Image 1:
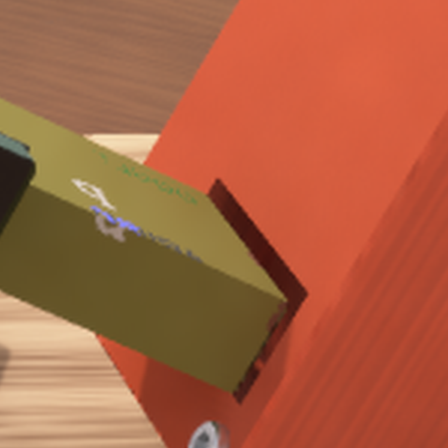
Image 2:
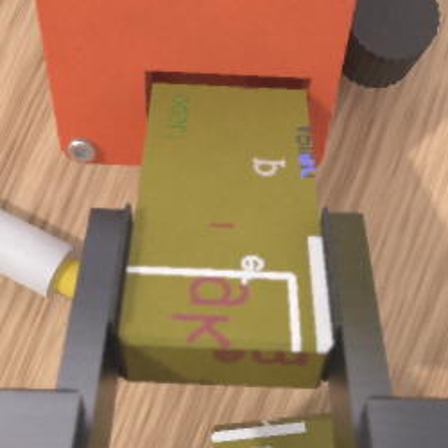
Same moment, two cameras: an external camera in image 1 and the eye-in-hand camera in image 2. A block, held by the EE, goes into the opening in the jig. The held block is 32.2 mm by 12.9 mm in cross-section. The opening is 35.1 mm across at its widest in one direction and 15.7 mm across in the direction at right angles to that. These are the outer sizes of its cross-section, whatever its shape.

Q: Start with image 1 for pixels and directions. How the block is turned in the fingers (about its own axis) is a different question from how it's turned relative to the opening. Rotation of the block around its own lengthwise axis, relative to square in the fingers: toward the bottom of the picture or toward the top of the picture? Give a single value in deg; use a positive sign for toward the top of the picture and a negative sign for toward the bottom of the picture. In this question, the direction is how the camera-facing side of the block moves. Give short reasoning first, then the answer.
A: Across its tip, its midline runs from [201, 331] to [247, 255]
Square in the fingers, that would run from [202, 332] to [247, 254]
So it's rolled about 2° toward the bottom of the picture
Final answer: -2
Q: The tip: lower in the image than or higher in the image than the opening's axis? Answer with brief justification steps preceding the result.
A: Tip at [224, 293], opening at [228, 287]
Gap along the axis ≈ 0.2 mm
Pushed straight in, it lands at [226, 294]
Its miss has a component of 7.0 px toward the bottom of the picture
Scale that way ≈ 8.32 px/mm
Offset = 7.0 / 8.32 = 0.8 mm
Final answer: Lower
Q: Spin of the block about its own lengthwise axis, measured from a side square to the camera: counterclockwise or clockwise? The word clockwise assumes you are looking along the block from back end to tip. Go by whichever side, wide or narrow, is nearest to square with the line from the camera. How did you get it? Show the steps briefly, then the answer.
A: Across its tip, its midline runs from [201, 331] to [247, 255]
Square to the camera, that would run from [206, 335] to [243, 252]
So it's rolled about 15° clockwise
Final answer: Clockwise
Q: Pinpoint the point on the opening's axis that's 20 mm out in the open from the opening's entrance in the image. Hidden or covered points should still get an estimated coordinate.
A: [91, 225]
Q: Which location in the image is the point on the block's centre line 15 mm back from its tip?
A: [122, 247]
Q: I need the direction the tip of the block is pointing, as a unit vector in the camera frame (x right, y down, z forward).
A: [0.84, 0.39, 0.38]
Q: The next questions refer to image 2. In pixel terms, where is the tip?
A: [227, 108]
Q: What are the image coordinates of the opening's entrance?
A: [226, 104]
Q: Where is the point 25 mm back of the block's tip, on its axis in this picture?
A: [226, 188]
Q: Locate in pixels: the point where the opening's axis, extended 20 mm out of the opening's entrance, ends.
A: [225, 166]
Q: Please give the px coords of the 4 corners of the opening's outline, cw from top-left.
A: [144, 70], [312, 78], [302, 136], [147, 129]
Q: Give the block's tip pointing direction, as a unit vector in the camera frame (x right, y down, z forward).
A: [0.02, -0.75, 0.66]
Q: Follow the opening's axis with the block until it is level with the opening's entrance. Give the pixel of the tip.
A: [227, 108]
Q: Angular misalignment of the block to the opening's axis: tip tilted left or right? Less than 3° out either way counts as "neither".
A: neither
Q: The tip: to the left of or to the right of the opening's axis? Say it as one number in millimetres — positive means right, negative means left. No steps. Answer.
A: 0.3
